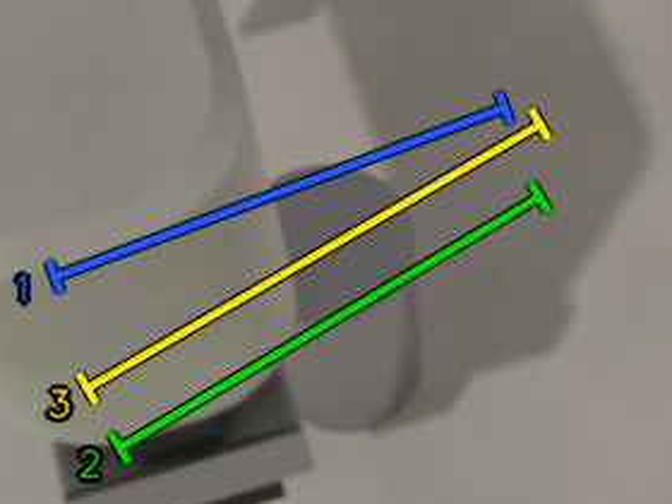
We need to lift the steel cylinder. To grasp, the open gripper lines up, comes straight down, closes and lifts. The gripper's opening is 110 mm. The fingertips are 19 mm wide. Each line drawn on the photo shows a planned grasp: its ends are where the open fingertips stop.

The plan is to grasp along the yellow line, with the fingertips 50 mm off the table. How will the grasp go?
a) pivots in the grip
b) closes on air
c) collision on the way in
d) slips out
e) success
e
